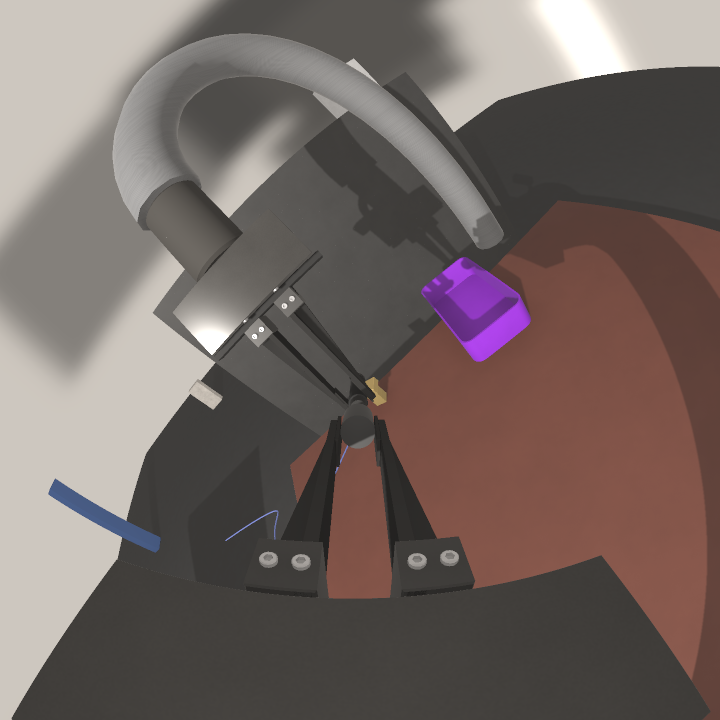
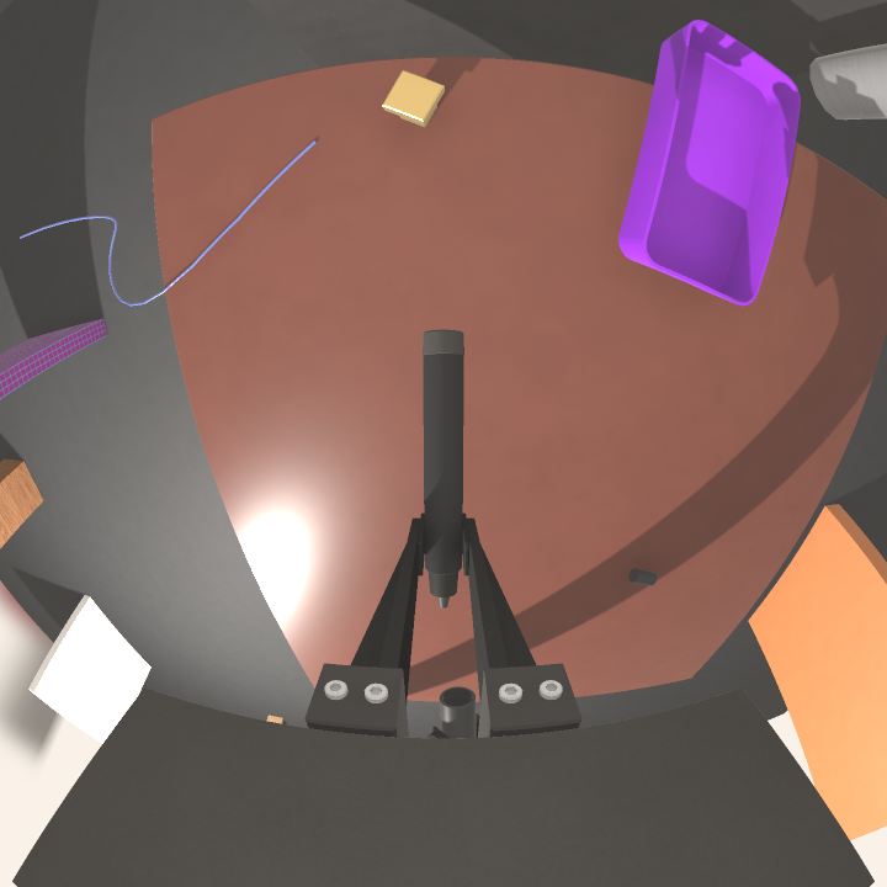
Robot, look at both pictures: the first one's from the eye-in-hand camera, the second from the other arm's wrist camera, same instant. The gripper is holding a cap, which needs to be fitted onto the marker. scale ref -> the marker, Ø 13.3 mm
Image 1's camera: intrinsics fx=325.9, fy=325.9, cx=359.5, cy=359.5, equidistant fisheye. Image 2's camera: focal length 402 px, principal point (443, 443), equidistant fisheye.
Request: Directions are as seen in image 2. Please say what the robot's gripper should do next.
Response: Swing the cap's rear end 3 deg left and 4 deg away from the camera, pivoting on its leading end. Shift the cap 6.9 mm left and 7.4 mm away from the camera. Then guide it straight on.
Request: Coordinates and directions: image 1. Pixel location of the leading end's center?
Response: (358, 417)
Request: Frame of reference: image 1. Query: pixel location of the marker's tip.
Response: (358, 410)
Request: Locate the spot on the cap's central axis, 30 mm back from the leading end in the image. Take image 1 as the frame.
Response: (357, 430)
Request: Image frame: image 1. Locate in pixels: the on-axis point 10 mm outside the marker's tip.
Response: (358, 414)
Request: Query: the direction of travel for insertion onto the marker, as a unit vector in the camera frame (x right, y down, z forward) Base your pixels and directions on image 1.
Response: [-0.01, -0.13, 0.99]
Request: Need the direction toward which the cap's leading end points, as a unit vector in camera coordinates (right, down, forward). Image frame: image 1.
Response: [0.00, -0.05, 1.00]
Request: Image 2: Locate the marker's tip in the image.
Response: (443, 605)
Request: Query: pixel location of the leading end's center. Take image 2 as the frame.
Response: (457, 696)
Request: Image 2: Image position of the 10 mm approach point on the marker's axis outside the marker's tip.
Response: (443, 624)
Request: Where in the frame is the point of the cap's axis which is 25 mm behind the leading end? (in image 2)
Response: (459, 731)
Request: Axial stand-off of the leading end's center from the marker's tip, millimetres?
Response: 49.8 mm
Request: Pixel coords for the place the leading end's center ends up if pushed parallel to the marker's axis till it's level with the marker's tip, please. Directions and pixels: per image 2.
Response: (459, 614)
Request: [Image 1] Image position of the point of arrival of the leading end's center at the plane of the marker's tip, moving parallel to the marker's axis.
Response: (358, 397)
